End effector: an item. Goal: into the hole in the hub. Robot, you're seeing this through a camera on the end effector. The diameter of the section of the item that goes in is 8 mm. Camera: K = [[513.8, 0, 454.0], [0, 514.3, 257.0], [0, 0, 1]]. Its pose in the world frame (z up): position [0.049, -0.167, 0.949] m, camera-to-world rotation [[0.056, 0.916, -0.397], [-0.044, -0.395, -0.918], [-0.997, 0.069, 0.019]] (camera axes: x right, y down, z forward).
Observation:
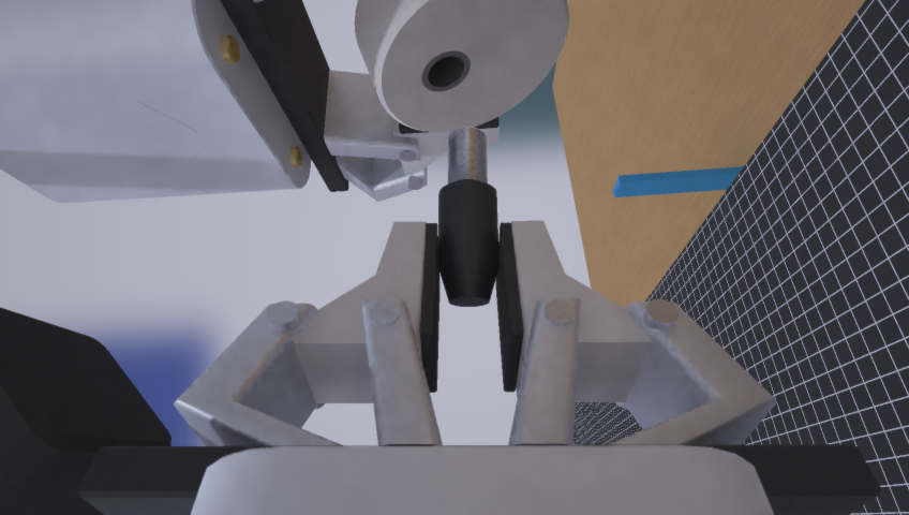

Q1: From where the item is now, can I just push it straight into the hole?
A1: Not yet. Swing the item's tail end 21° to the right, pivoting on its tip. Shift the item 2 mm to the right and 4 mm toward the viewer. Then guide it straight in.

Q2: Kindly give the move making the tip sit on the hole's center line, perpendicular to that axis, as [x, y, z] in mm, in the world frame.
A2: [-0.1, 4.6, -0.4]

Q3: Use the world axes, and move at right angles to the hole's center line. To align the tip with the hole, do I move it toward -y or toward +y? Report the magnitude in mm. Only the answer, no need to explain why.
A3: 5 mm +y

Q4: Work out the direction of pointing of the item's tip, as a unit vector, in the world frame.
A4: [-1.00, 0.07, -0.06]

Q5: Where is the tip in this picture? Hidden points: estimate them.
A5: x=467, y=133

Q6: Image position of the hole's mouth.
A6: x=446, y=72

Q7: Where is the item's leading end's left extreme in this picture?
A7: x=454, y=135

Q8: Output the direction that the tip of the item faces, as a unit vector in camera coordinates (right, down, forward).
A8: [0.00, -0.94, 0.33]

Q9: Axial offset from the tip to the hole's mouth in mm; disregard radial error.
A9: 13 mm

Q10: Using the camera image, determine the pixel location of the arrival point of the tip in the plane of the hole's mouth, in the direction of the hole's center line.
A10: x=445, y=88

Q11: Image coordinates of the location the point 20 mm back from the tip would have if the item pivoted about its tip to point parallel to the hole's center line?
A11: x=504, y=212
